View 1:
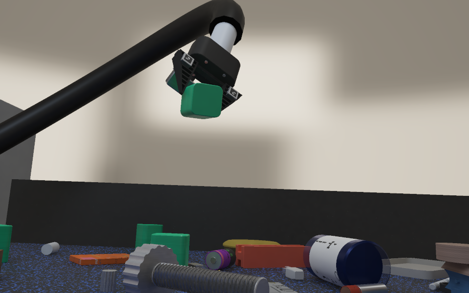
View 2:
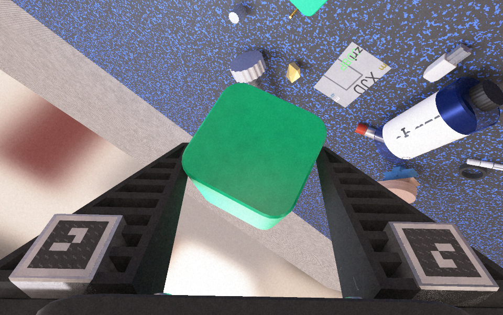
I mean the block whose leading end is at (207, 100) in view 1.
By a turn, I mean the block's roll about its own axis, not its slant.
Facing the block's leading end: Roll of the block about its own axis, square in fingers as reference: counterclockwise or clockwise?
counterclockwise

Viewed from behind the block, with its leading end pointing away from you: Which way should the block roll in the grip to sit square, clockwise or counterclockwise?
counterclockwise

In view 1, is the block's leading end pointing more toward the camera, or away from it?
toward

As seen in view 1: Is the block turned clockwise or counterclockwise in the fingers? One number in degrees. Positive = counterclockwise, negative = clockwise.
26

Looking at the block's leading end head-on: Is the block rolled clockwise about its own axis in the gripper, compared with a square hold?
no
